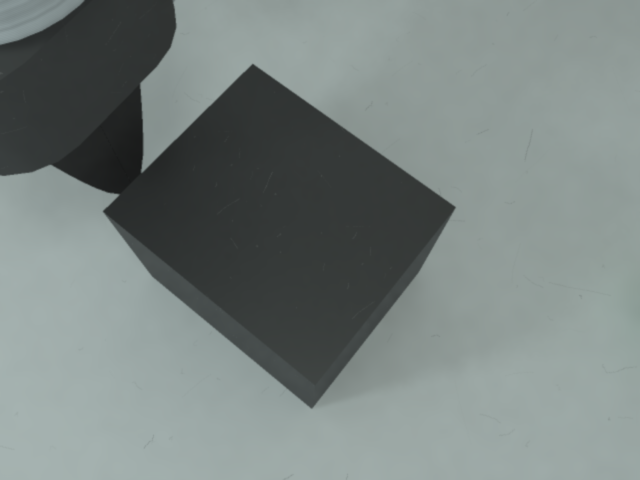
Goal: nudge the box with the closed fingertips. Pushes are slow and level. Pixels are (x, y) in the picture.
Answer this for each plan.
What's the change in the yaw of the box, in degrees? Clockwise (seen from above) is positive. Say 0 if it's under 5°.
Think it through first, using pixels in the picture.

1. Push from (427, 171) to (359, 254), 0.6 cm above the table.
Center of mass: (284, 246)
Looking along the push, its line passes 2.4 cm left of the center of mass.
Pushing on the left turns it clockwise.
Answer: 19
